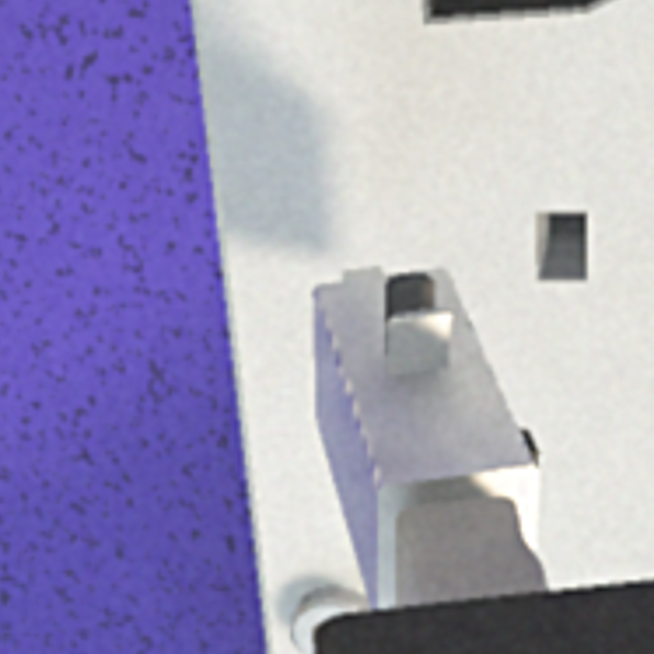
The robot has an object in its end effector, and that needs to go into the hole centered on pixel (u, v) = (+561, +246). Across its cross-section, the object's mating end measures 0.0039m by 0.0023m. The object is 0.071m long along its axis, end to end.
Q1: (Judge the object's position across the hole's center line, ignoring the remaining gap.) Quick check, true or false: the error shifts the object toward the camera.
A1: False

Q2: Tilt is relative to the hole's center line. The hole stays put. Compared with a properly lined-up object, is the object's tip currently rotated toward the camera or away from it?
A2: The tip is rotated 3.0° away from the camera.

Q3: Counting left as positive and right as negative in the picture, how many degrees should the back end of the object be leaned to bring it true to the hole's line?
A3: 21.1°

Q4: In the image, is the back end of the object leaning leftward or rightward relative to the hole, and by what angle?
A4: Rightward, 21.1°

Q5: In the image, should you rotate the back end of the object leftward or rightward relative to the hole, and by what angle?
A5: Leftward, 21.1°

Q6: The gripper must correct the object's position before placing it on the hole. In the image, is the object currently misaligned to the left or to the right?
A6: To the left
